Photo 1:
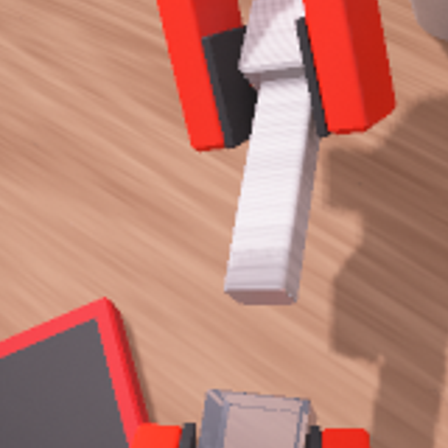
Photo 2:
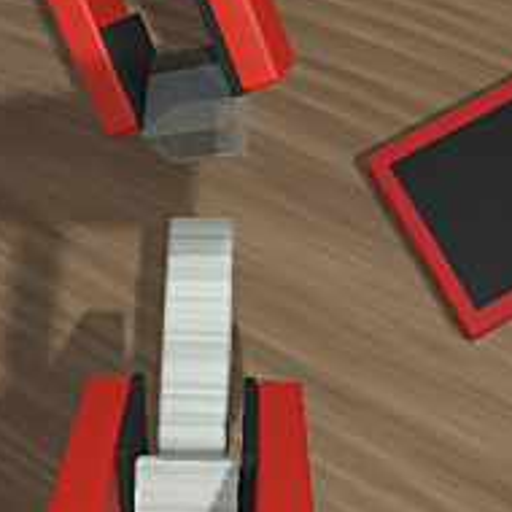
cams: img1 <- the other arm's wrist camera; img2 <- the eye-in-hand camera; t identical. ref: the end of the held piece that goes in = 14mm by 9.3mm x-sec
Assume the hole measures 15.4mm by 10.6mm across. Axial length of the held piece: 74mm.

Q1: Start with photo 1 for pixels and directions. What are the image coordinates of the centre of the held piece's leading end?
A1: (260, 297)
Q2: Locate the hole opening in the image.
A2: (264, 402)
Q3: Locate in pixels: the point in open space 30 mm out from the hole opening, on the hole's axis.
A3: (284, 264)
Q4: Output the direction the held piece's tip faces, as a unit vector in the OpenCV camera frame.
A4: [-0.13, 0.97, -0.22]
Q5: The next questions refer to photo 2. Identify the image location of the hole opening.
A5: (196, 147)
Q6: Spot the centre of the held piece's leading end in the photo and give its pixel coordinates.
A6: (203, 225)
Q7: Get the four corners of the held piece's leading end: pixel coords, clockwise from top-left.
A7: (168, 216), (233, 217), (236, 233), (174, 233)
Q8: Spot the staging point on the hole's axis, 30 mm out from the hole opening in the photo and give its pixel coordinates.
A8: (189, 266)
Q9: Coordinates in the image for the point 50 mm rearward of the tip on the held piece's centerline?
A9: (192, 454)
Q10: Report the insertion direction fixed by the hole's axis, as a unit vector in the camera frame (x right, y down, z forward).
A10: [0.03, -0.97, 0.25]
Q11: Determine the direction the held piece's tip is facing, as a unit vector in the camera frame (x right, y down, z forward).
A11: [0.03, -0.97, 0.25]
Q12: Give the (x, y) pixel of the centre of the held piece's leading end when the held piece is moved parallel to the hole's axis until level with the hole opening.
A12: (207, 140)
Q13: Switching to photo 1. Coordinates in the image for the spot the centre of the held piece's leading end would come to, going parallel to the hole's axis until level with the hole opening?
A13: (245, 397)
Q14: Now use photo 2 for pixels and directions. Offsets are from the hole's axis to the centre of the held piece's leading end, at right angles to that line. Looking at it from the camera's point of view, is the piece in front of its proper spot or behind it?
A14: front
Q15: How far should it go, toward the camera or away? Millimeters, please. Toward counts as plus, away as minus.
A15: -3 mm
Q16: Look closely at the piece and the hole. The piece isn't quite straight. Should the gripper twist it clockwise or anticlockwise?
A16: anticlockwise
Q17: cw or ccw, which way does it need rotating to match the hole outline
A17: ccw
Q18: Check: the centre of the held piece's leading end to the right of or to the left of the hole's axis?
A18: Right
